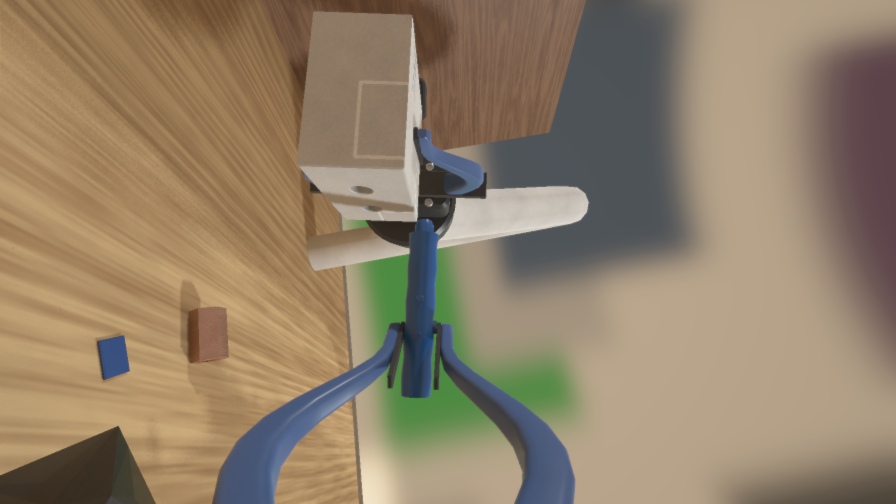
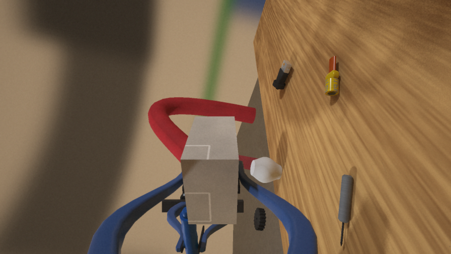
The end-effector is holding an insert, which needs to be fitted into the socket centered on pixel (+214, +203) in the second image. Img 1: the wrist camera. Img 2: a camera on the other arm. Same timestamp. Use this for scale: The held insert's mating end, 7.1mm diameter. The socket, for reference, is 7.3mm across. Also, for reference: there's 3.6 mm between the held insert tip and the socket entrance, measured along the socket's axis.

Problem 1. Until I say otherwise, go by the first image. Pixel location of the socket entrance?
(372,208)
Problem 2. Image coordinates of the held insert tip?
(424,221)
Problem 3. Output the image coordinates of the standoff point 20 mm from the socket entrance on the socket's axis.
(368,260)
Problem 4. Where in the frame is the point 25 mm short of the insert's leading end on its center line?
(421,286)
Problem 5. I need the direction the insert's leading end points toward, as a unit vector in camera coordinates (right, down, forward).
[0.04, -0.98, 0.19]
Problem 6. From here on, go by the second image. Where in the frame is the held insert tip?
(186,209)
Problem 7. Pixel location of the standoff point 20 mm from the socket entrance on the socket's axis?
(215,222)
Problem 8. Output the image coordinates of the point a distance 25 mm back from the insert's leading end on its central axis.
(189,232)
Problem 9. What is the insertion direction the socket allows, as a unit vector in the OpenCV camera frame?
[0.00, -0.89, -0.45]
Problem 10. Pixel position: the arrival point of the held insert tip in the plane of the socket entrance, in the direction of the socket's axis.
(186,205)
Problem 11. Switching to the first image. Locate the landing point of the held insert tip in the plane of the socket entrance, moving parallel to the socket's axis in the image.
(425,211)
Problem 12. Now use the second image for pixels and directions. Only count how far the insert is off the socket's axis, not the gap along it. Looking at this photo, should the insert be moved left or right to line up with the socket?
It should be moved right.
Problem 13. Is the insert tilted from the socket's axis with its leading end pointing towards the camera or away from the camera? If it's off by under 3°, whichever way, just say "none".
none
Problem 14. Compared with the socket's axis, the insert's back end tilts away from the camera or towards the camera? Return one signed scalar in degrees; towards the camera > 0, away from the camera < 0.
0
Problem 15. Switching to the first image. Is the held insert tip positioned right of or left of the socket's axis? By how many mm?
20.0 mm right
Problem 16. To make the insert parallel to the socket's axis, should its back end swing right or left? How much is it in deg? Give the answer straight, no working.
1° right
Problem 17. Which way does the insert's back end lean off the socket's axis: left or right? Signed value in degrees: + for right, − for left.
-1
